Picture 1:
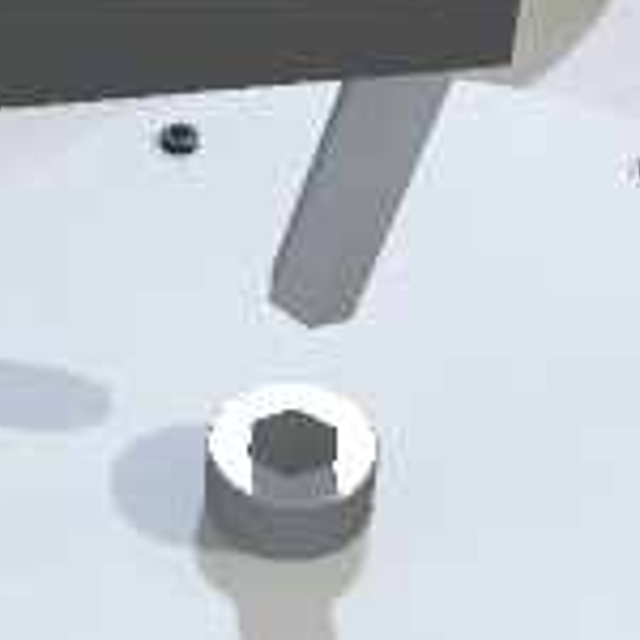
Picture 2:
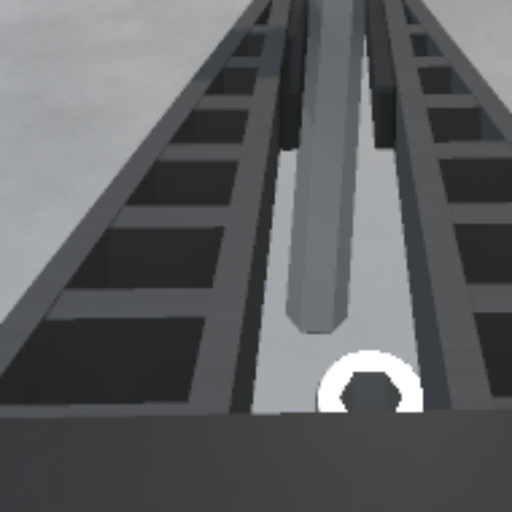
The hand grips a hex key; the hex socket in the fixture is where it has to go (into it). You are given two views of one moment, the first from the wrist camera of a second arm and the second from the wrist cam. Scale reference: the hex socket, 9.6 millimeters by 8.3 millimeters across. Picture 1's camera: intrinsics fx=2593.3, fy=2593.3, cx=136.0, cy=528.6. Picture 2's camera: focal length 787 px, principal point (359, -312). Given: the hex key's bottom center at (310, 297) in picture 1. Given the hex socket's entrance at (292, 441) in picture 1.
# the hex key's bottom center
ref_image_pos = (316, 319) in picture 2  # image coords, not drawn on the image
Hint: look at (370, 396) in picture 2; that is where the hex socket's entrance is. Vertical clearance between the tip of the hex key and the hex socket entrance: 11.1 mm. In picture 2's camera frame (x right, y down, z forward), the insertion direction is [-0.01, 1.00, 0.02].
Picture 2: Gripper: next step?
Swing the hex key's rear end 3° to the left and 12° nearer to the camera, pivoting on its bottom. Shift the hex key 8 mm to the right. Then push it straight in.
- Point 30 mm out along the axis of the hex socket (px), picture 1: (311, 197)
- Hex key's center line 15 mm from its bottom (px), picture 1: (355, 184)
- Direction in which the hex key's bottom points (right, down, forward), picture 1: [-0.21, 0.60, 0.77]
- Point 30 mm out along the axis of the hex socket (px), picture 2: (373, 194)
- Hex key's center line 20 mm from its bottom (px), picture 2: (326, 169)
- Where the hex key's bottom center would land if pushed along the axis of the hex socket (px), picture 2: (315, 393)
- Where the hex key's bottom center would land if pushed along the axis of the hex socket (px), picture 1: (303, 382)
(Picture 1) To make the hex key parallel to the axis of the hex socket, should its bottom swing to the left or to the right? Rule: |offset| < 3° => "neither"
Right
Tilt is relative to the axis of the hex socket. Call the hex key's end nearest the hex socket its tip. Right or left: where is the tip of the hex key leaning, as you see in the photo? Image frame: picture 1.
left
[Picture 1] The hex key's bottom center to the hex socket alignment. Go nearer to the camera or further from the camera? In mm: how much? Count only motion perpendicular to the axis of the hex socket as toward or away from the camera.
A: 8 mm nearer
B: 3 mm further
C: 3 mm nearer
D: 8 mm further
A
